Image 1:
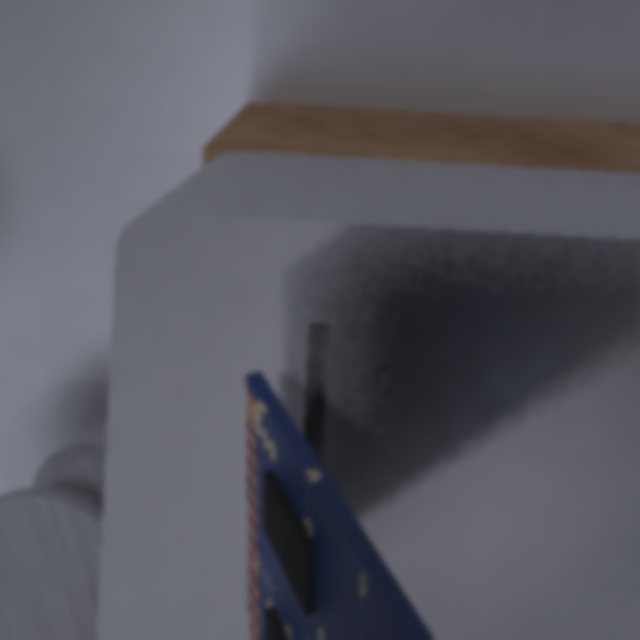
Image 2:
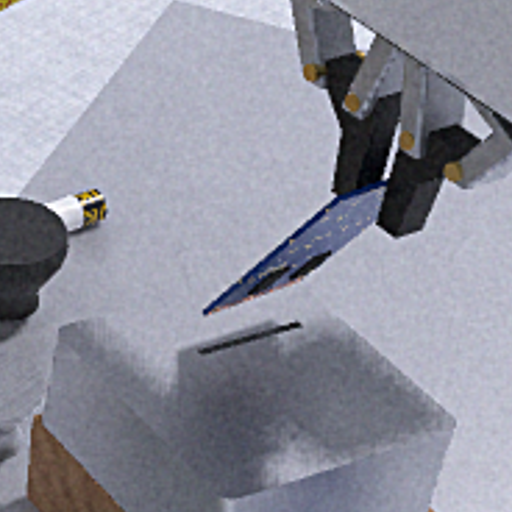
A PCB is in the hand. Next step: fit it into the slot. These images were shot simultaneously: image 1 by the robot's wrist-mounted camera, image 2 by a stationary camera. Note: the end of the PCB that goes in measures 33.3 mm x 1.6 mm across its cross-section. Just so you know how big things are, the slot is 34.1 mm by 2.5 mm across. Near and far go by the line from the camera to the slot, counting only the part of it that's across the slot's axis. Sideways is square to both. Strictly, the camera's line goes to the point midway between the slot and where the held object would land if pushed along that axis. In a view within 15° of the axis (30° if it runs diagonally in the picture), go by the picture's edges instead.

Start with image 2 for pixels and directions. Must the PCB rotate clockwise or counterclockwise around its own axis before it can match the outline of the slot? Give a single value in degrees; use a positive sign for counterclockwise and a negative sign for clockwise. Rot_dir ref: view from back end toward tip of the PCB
-4
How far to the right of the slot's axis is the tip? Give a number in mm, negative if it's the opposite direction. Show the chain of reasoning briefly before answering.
Tip at (251, 296), slot at (250, 338)
Gap along the axis ≈ 11.5 mm
Pushed straight in, it lands at (242, 331)
Its miss has a component of 8.8 px left
Scale that way ≈ 3.8 px/mm
Offset = 8.8 / 3.8 = 2.3 mm
Answer: -2.3
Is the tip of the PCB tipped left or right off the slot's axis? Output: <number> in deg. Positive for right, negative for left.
-21
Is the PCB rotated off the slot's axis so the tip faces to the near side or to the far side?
Far side
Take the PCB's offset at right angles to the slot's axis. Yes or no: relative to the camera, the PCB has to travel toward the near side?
Yes
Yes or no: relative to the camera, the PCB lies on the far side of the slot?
Yes
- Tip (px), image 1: (254, 522)
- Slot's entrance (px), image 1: (312, 466)
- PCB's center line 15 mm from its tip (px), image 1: (298, 611)
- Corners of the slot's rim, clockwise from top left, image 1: (309, 322), (330, 324), (315, 608), (294, 607)
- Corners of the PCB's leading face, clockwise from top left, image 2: (201, 311), (298, 276), (301, 281), (204, 316)
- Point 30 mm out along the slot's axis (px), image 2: (273, 245)
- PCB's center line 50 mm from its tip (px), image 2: (349, 214)
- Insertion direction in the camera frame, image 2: [-0.08, 0.78, 0.62]
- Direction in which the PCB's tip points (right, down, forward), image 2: [-0.30, 0.36, 0.88]
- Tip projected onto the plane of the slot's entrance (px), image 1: (283, 463)
